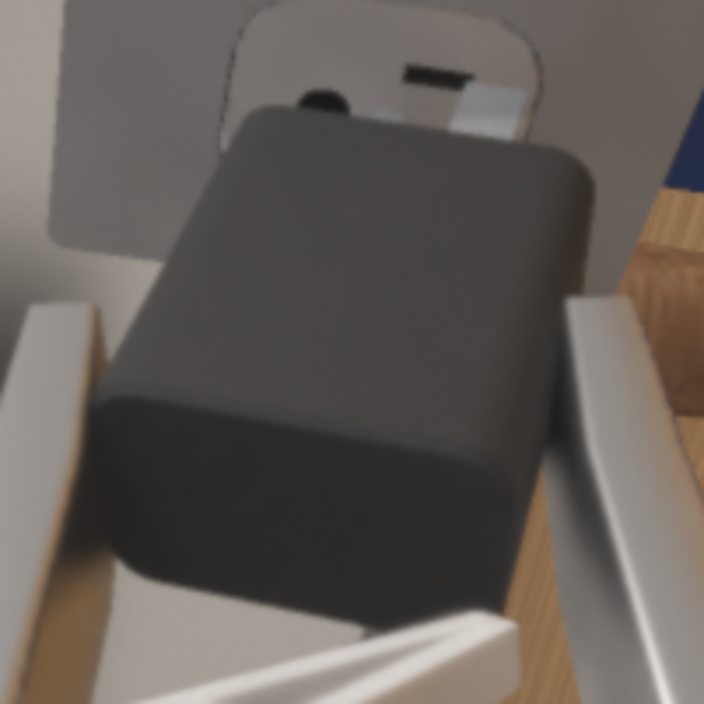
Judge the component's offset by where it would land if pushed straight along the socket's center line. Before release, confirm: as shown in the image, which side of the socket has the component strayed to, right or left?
Right

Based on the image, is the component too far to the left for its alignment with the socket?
No

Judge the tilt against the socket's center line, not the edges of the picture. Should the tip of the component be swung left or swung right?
It should be swung left.

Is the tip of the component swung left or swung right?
It's swung right.

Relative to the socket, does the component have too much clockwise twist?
No.

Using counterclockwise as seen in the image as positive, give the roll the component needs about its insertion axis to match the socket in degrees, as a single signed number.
-10.8

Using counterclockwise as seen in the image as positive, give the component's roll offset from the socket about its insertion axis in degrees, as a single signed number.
10.8

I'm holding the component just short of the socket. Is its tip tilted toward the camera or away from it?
Away from the camera.

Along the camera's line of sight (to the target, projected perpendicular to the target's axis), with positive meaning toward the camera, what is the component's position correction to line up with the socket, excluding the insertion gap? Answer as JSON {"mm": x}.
{"mm": 0.9}

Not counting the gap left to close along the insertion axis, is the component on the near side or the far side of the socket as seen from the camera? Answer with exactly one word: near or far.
far
